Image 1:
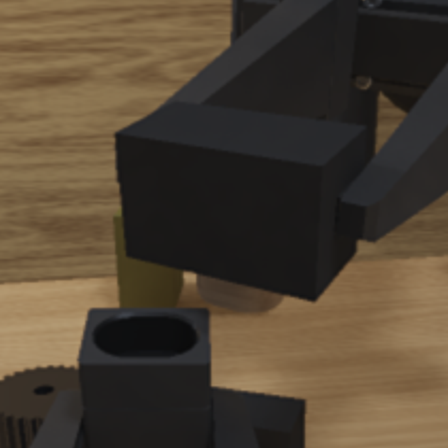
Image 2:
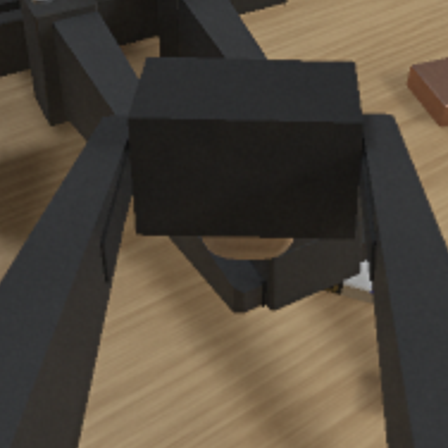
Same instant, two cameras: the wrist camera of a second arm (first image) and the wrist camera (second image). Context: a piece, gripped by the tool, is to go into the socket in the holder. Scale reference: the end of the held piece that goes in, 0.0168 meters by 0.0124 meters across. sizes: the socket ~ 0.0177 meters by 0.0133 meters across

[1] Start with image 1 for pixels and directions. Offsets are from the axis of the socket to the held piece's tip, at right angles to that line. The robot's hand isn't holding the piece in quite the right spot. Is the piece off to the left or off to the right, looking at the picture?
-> It's off to the right.

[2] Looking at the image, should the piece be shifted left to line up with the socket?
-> Yes

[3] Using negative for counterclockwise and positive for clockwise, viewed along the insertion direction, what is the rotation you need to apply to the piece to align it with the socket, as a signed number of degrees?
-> -30°

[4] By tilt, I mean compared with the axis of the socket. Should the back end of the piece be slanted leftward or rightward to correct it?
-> It should be slanted rightward.

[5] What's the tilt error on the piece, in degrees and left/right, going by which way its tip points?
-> 2° right

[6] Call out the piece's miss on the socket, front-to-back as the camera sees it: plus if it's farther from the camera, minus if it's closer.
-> +11.9 mm

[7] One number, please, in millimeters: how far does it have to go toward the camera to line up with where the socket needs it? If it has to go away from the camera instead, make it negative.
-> +11.9 mm

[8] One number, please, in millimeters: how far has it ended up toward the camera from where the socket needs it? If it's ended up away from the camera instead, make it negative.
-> -11.9 mm
